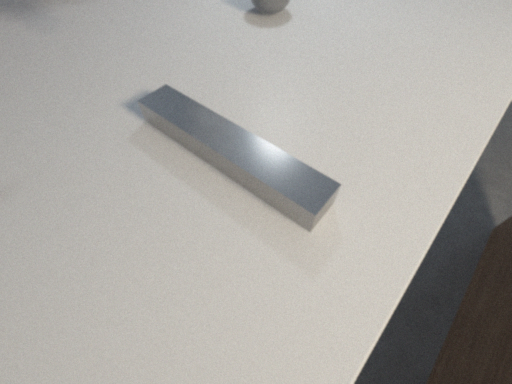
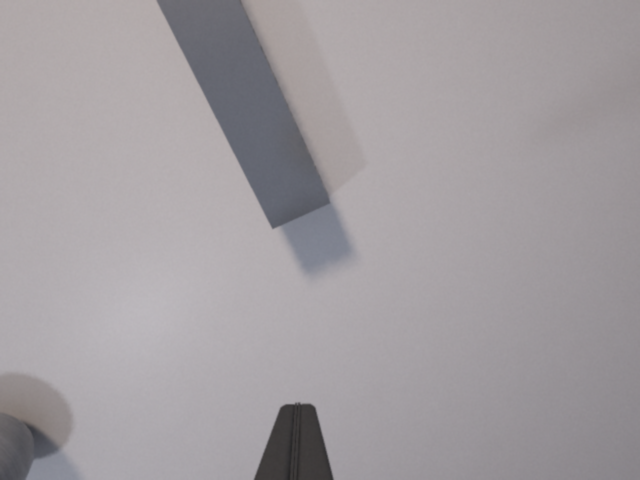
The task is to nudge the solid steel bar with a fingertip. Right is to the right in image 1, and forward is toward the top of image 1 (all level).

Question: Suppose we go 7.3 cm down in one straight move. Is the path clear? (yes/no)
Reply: yes
